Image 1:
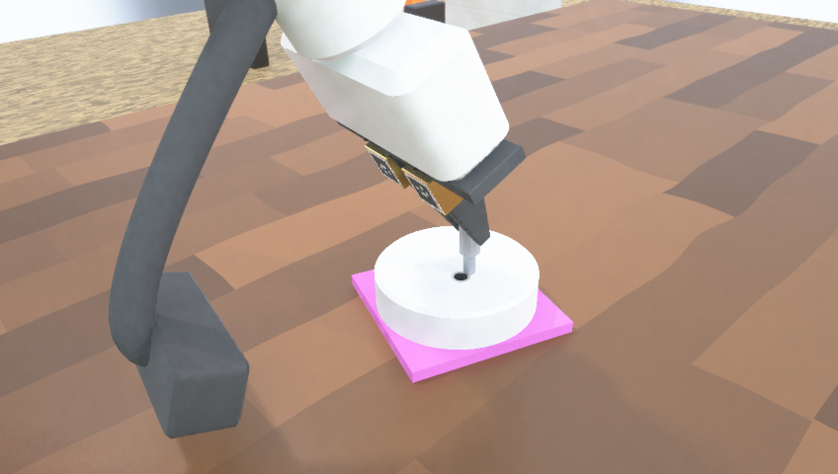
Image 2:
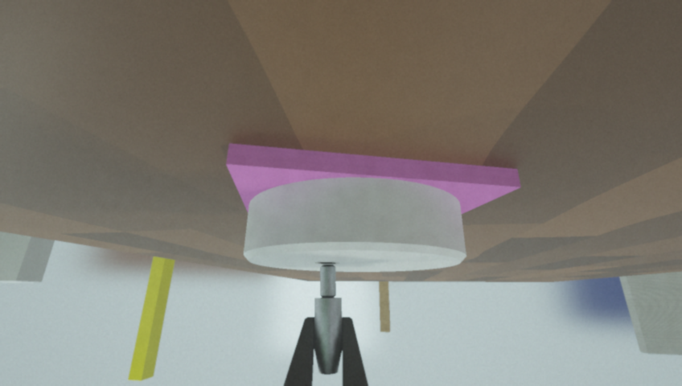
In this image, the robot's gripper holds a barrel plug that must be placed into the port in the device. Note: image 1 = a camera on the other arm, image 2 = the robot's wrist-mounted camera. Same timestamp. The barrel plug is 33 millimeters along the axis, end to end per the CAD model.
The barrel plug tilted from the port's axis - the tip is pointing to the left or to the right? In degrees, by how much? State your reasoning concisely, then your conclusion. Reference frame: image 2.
Tip at (327, 264)
30 mm back along its center line: (328, 360)
If it were straight, that would be at (325, 360)
The difference has a component of 2.8 px to the right
At about 3.11 px/mm, that's 2.8 / 3.11 = 0.9 mm
Its rear end leans asin(0.9 / 30) = 2° that way, so its tip points to the left
Final answer: left, 2°
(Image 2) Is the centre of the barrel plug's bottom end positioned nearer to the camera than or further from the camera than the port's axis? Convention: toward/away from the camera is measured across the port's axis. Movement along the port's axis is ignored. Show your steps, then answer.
Image 2: tip at (327, 264), port at (327, 262)
Image 1: tip at (469, 272), port at (460, 276)
Let g be the gap along the axis, d the offset away from image 2's camera, and s the offset to the right in image 2
s ≈ 0.3 mm
In image 2 it looks 0.7 mm out along the axis: 1.0 g + 0.1 d = 0.7
In image 1 it looks 3.7 mm across the axis (right is positive): 0.82 d - 0.57 s = 3.7
Solving: g = 0.2 mm, d = 4.7 mm
Final answer: further
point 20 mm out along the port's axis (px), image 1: (461, 237)
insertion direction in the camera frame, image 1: [0.02, 0.86, 0.51]
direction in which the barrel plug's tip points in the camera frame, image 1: [0.02, 0.88, 0.48]
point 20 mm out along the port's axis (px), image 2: (325, 327)
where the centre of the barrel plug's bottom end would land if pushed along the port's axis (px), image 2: (327, 264)
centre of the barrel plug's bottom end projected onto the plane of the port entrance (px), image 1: (469, 273)
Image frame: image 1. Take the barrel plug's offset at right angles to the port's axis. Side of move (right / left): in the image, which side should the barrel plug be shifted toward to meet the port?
Left
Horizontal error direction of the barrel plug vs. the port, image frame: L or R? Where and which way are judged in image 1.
R
